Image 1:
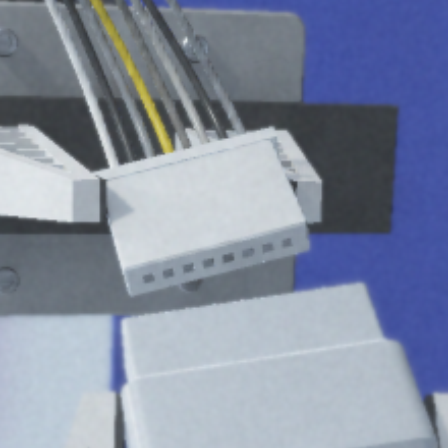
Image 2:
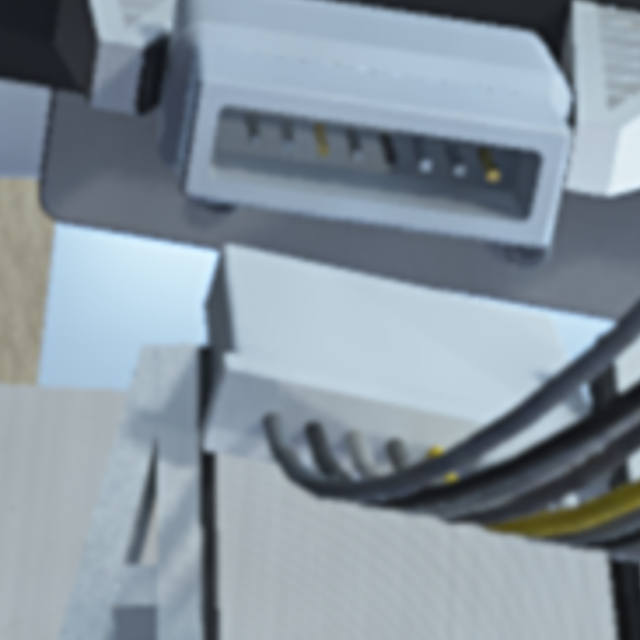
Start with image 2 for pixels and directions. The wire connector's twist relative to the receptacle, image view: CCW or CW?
CW
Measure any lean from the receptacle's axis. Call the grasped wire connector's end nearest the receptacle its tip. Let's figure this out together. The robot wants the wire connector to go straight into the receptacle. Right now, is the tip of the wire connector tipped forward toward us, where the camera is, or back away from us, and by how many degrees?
Forward toward us, 5.2 degrees.
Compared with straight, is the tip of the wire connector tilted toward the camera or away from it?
The tip is tilted 5.2° toward the camera.
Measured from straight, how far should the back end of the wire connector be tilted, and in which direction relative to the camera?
5.2°, toward the camera
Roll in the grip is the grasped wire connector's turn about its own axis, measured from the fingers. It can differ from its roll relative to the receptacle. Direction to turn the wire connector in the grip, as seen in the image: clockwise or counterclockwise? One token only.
counterclockwise
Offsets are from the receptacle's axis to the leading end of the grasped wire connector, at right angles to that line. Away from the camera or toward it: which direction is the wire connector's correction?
Toward the camera.
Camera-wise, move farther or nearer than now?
Nearer
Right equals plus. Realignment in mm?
2.4 mm
